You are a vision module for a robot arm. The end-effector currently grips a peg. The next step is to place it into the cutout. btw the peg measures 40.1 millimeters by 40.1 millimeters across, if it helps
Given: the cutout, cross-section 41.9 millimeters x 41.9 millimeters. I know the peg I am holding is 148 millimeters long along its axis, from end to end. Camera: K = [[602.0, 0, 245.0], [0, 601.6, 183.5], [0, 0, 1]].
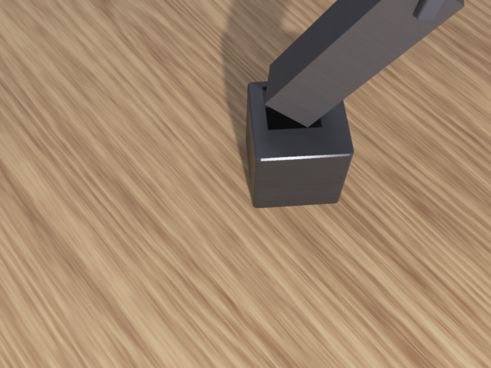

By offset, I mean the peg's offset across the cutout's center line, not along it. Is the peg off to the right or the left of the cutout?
It's off to the left.
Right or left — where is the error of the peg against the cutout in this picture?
Left
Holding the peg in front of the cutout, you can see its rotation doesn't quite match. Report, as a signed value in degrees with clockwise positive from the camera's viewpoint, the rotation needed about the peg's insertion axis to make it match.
-12 degrees
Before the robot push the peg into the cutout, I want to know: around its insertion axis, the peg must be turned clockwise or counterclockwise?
Counterclockwise
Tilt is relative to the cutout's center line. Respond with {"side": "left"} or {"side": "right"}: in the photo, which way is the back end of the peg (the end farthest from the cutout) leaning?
{"side": "right"}
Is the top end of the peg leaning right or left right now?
Right
